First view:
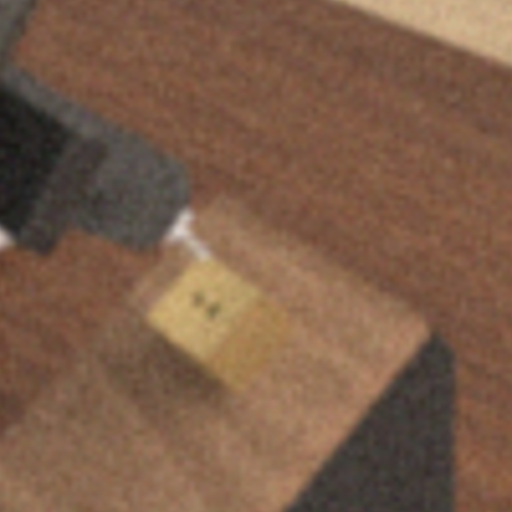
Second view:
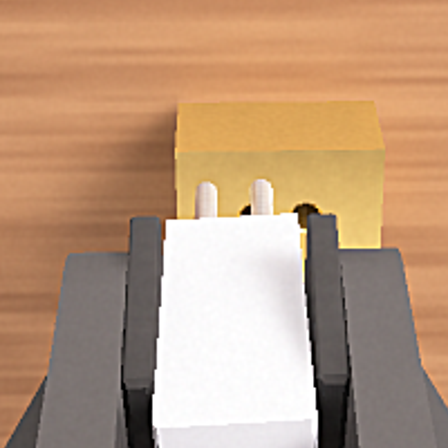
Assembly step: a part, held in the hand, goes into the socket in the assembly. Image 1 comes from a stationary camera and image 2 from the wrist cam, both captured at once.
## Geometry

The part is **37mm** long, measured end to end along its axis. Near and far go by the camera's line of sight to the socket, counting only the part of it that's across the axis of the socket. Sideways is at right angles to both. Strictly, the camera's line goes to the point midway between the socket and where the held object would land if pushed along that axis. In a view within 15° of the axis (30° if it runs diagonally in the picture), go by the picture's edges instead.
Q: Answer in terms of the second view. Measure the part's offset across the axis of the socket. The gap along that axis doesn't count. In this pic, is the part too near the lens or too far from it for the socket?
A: Too near

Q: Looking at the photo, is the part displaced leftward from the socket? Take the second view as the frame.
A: Yes

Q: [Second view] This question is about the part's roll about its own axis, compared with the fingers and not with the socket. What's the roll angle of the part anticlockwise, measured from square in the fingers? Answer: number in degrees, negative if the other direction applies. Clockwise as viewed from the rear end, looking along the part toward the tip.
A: +3

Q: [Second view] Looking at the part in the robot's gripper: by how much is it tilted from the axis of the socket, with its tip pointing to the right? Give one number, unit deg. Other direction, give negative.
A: 0
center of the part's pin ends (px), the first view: (196, 254)
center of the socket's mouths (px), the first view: (202, 305)
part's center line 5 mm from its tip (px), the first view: (180, 237)
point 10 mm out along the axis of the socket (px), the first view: (169, 272)
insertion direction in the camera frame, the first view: [0.52, 0.65, 0.56]
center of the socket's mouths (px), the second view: (280, 218)
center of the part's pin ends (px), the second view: (233, 190)
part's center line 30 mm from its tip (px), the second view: (236, 389)
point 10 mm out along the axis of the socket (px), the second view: (284, 273)
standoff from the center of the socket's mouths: 4.8 mm
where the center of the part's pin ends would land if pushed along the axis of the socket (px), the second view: (233, 165)
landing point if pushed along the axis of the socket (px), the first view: (212, 270)

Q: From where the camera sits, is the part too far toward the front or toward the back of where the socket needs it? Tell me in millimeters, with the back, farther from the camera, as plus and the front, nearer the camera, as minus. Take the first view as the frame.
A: +5.1 mm

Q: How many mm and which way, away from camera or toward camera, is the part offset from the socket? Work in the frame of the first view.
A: 5.1 mm away from the camera.

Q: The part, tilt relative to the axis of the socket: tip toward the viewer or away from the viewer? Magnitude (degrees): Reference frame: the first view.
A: 0 degrees

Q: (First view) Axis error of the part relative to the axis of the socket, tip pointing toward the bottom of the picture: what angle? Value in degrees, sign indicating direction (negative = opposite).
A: 0
